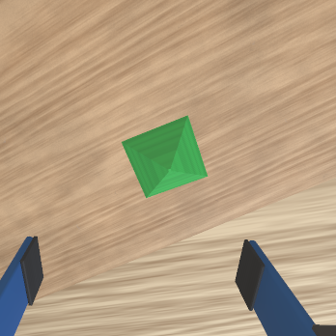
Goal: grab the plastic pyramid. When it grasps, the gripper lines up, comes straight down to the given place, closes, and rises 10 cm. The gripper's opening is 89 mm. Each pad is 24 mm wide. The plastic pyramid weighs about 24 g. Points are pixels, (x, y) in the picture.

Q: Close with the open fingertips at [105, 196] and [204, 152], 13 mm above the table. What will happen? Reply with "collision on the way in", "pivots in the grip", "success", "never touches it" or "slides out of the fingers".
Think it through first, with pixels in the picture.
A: Way in: clear.
The fingers overlap it by 11 mm from their tips.
They meet a corner or a slope.
That's too steep for friction to hold.
Answer: slides out of the fingers
